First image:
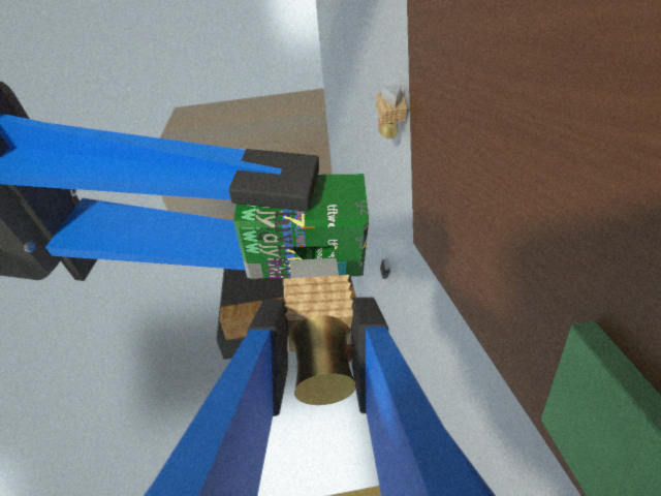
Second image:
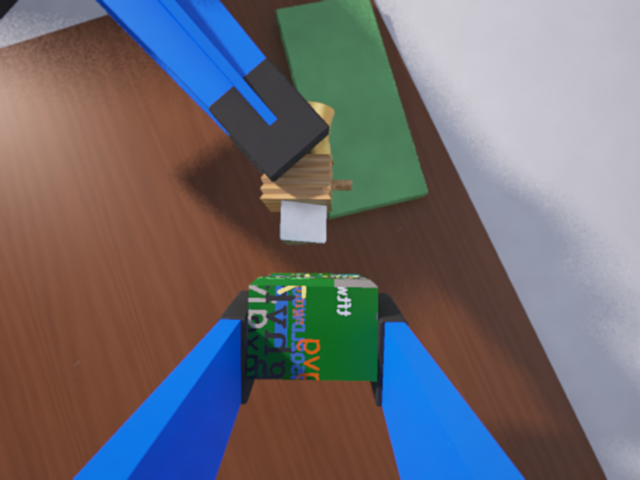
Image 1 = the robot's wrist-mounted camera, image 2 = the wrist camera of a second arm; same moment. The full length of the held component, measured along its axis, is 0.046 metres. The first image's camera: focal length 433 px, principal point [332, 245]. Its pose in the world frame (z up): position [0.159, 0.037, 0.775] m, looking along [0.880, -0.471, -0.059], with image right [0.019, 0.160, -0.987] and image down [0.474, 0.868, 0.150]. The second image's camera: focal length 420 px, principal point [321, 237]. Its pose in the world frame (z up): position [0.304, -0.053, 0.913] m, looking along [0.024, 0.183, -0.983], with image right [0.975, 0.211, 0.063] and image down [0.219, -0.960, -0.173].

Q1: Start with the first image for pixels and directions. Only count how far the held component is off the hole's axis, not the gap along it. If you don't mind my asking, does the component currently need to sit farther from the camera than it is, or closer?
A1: farther
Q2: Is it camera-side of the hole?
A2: Yes.
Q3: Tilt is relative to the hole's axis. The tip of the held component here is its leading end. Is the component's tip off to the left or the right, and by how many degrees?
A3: The left, 5°
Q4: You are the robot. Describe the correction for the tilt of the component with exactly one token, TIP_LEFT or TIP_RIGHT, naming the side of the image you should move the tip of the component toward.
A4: TIP_RIGHT
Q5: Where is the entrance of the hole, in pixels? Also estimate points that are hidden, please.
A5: [314, 255]
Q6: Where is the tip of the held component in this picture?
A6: [312, 266]
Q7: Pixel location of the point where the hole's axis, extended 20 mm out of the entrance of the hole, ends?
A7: [314, 298]
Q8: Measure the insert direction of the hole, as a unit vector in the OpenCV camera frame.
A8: [-0.03, -0.77, 0.64]
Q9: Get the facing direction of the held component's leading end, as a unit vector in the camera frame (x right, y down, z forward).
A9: [-0.11, -0.76, 0.64]
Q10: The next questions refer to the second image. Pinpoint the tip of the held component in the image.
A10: [297, 242]
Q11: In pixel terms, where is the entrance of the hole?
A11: [317, 275]
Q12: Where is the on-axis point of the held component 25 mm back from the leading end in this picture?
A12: [299, 170]
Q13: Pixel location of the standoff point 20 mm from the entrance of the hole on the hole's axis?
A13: [319, 215]
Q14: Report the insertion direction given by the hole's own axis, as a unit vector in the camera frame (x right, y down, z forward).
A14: [-0.02, 1.00, -0.05]
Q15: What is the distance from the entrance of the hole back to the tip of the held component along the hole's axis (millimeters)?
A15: 10.9 mm
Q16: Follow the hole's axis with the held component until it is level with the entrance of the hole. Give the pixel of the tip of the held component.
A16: [297, 275]
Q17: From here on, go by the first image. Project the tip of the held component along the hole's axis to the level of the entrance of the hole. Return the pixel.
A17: [312, 243]
